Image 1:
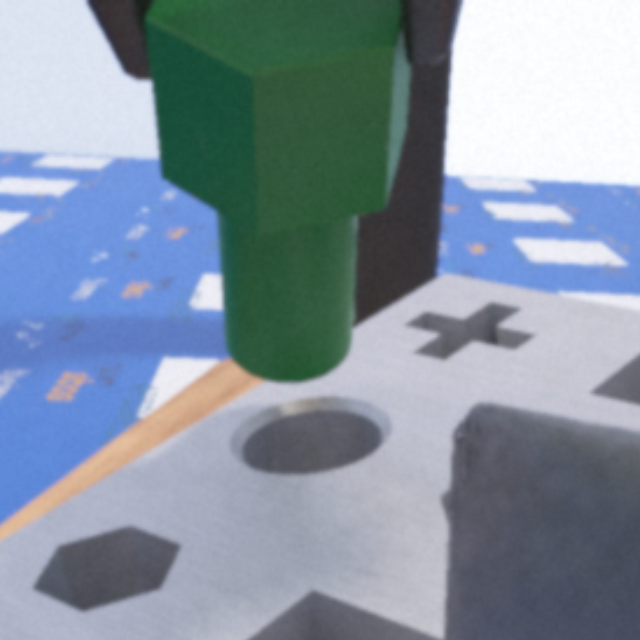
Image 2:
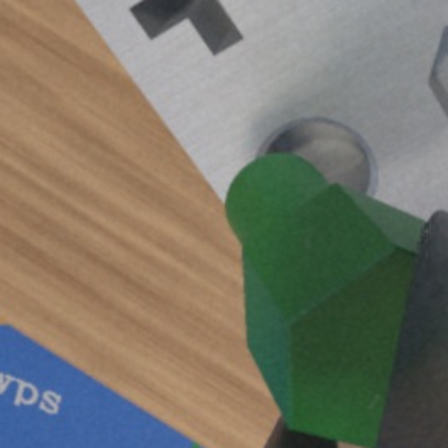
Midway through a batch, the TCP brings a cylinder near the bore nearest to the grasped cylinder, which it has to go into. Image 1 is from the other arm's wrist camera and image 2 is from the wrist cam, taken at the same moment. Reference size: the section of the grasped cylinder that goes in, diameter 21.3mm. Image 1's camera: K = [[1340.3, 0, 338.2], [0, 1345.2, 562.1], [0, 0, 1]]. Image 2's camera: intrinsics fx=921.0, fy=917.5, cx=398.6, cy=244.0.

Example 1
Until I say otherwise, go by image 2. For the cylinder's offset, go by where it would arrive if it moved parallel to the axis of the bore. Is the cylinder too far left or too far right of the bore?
left
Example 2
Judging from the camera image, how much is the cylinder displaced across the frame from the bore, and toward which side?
7.1 mm toward the left
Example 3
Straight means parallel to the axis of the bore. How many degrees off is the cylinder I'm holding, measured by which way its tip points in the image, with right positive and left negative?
-21°
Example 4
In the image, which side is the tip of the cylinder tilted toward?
Left
